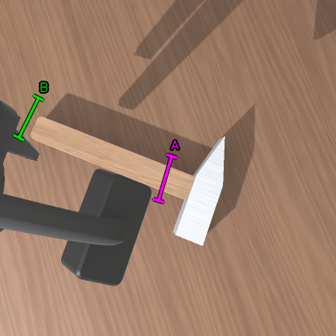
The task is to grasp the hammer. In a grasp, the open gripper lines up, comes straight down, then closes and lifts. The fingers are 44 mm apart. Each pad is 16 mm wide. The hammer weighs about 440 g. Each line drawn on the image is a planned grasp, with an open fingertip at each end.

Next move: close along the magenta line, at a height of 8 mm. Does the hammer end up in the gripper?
Yes
